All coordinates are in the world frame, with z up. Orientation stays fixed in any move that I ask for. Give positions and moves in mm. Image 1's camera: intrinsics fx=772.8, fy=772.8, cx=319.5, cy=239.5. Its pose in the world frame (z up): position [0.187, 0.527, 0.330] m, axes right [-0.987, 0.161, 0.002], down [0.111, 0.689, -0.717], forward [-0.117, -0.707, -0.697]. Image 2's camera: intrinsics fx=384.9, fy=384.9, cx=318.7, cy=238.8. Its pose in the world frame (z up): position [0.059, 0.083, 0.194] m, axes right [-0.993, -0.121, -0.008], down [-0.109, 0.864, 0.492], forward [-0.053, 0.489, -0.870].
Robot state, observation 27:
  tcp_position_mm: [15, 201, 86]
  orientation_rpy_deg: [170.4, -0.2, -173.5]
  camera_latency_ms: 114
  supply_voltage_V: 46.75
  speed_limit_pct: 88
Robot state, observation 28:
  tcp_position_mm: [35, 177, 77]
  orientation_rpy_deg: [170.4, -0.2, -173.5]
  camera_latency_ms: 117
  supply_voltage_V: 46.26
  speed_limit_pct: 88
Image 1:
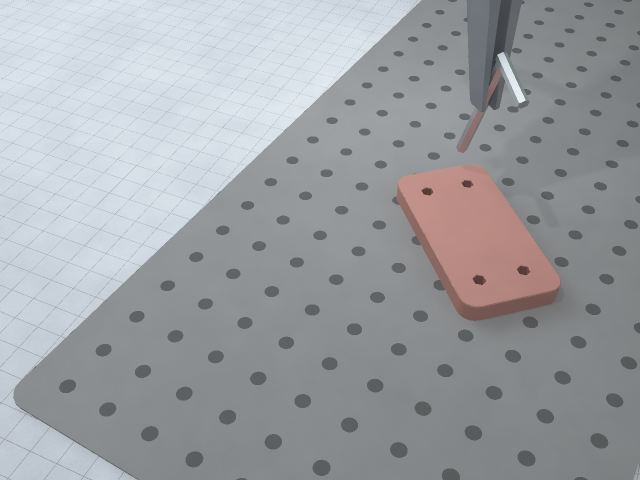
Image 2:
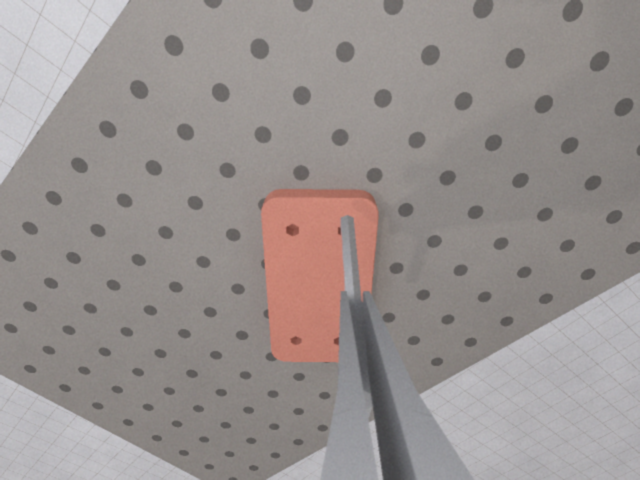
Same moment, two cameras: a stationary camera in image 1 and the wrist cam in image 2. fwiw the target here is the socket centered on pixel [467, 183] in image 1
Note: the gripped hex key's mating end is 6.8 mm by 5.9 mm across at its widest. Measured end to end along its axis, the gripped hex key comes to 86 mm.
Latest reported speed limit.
88%
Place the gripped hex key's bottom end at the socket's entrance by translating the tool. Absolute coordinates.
[33, 192, 61]
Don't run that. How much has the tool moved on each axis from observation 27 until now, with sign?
[20, -24, -9]
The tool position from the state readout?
[35, 177, 77]
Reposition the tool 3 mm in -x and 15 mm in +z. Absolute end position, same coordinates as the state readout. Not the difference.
[32, 177, 92]
